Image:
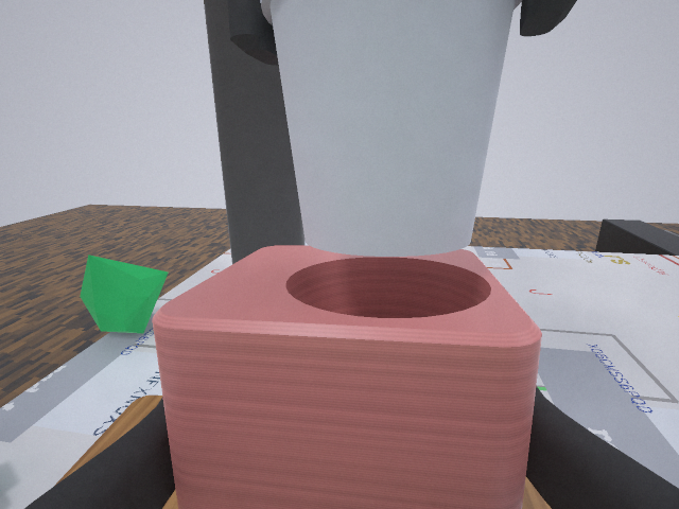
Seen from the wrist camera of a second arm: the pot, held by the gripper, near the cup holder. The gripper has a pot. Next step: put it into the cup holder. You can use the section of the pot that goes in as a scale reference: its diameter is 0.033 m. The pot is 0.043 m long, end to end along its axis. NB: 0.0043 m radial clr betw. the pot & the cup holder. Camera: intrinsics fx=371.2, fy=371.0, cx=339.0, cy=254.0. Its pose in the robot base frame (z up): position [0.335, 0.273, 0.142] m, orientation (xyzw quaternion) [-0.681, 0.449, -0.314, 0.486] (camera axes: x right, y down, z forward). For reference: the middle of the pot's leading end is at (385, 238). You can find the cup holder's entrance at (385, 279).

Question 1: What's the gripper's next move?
It's lined up and straight, so slide it straight in.
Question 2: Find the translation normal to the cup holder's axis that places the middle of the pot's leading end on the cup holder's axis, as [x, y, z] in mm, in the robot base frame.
[0.0, 0.0, 0.0]
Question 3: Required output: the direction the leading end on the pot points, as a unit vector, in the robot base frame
[-0.10, -0.05, -0.99]
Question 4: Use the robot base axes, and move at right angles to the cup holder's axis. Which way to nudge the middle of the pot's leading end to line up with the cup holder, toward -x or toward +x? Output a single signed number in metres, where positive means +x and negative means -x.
0.0000
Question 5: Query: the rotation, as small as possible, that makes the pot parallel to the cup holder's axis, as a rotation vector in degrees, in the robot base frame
[0, 0, 0]
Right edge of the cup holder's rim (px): (487, 281)
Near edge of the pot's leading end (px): (385, 256)
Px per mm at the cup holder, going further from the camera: 1.4
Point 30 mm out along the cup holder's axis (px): (386, 130)
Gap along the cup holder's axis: 0.0089 m
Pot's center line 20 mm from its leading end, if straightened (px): (386, 136)
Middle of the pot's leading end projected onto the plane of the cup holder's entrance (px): (385, 279)
